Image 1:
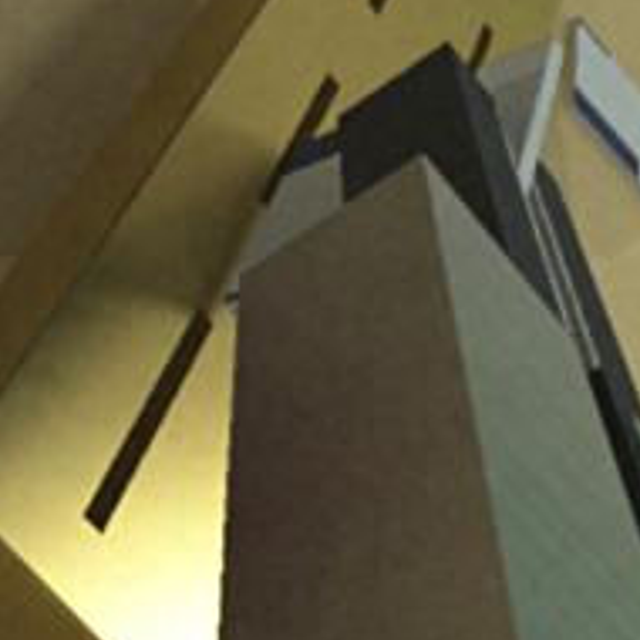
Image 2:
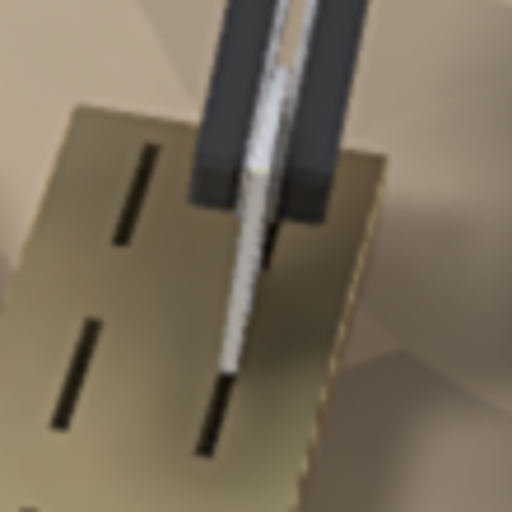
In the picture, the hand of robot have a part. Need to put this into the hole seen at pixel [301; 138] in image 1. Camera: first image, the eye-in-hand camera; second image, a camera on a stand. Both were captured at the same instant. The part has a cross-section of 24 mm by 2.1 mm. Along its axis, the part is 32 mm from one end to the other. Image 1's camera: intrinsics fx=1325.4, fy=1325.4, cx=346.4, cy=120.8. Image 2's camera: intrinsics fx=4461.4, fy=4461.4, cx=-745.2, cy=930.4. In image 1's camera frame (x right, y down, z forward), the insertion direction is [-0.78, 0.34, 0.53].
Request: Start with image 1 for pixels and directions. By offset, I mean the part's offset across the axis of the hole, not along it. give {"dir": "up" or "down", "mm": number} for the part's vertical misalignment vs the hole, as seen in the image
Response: {"dir": "down", "mm": 7}
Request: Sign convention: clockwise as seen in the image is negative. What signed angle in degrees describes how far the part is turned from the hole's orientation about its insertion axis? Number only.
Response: 3
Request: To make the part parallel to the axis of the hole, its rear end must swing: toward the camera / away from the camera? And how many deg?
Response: away, 1°
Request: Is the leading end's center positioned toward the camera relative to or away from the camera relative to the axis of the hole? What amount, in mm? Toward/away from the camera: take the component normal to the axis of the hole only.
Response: toward, 14 mm
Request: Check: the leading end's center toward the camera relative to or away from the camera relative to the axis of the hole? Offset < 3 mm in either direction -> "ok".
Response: toward
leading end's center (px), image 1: (267, 227)
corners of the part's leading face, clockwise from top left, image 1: (296, 145), (308, 159), (234, 320), (220, 304)
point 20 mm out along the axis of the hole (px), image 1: (451, 73)
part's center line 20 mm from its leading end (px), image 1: (428, 163)
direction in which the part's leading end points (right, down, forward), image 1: [-0.77, 0.33, 0.54]
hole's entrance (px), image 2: (219, 399)
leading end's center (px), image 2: (239, 317)
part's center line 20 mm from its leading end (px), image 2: (259, 194)
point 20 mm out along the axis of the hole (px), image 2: (239, 277)
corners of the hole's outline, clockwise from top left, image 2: (227, 342), (245, 345), (212, 459), (193, 455)
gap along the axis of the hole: 2 mm
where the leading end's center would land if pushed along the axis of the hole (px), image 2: (237, 327)
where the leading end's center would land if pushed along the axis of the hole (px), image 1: (256, 231)
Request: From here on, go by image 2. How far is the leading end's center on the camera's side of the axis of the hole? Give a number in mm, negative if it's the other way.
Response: -16
